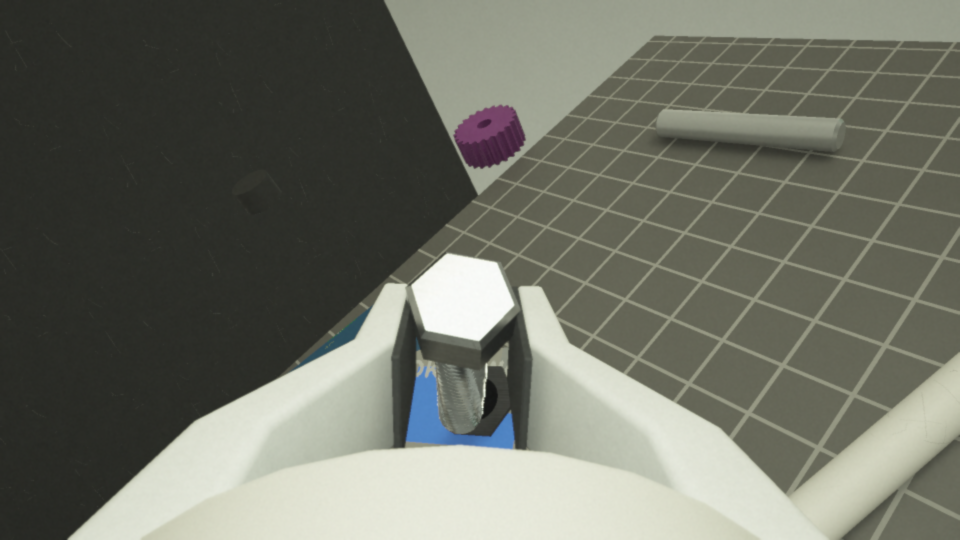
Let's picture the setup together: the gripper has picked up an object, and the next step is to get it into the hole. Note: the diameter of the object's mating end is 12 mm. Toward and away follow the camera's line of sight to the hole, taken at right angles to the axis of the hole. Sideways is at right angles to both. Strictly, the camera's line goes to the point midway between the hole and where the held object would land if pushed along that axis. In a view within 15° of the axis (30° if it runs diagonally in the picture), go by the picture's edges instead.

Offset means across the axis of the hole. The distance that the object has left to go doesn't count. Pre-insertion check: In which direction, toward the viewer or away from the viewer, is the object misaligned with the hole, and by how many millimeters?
Toward the viewer, 5.5 mm

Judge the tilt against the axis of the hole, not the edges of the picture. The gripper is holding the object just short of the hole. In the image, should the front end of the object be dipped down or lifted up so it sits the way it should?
up

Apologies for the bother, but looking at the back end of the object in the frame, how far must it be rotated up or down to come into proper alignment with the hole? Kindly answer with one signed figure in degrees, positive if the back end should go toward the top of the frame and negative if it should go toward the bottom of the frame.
-15.8°

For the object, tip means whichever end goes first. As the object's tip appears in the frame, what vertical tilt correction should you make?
Tip tilted up

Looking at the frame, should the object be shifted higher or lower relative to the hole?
Higher

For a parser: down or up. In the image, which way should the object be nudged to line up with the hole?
up

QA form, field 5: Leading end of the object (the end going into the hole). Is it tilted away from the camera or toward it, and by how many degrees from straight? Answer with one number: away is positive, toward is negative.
22.0°

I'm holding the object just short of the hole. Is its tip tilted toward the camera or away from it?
Away from the camera.

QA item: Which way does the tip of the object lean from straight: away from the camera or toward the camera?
The tip leans 22.0° away from the camera.
